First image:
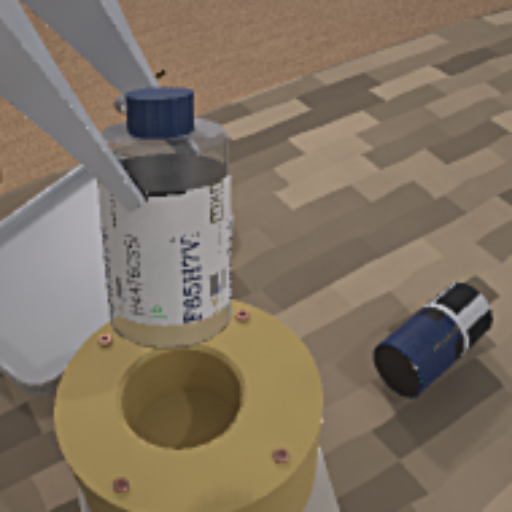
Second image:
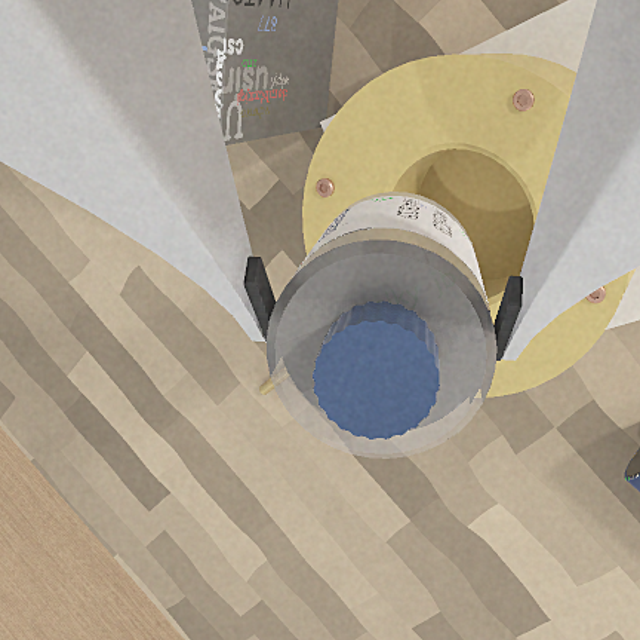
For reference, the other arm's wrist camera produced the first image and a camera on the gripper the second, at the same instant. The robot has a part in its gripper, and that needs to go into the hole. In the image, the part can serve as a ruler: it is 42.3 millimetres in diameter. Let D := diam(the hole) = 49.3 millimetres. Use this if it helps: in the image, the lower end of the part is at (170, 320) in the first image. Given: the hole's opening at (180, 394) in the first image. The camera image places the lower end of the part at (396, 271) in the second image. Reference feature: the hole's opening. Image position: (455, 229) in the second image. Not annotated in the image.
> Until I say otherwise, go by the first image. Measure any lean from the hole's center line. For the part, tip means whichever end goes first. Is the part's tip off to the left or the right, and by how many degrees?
The left, 6°

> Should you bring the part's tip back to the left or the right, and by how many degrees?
The right, 6°

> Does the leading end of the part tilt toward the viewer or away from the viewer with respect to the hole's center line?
Toward

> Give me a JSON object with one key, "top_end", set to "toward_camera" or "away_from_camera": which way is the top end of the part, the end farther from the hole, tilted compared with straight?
{"top_end": "away_from_camera"}

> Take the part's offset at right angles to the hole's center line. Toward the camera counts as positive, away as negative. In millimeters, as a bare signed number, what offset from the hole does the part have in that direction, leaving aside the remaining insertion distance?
1.3

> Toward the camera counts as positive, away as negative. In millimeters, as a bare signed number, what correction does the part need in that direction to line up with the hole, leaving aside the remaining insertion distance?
-1.3
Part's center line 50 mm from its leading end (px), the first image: (163, 184)
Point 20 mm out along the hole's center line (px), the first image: (175, 364)
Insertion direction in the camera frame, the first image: [0.08, 0.70, 0.71]
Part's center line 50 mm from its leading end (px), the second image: (385, 328)
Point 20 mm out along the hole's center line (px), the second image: (434, 243)
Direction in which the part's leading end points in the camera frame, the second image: [0.02, -0.29, 0.96]
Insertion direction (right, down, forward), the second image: [0.36, -0.31, 0.88]
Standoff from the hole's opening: 47.1 mm
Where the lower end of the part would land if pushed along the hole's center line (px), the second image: (453, 234)
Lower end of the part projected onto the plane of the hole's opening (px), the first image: (184, 396)

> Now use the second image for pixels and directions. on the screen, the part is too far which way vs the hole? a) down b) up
a

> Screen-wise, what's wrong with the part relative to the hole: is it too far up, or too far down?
It's too far down on the screen.

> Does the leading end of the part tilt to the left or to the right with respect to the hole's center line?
Left

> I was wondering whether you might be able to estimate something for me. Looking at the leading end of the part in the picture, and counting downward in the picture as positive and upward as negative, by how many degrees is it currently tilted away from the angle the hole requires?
+2°

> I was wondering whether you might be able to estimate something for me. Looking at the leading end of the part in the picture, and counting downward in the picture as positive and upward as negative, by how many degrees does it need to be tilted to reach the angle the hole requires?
-2°
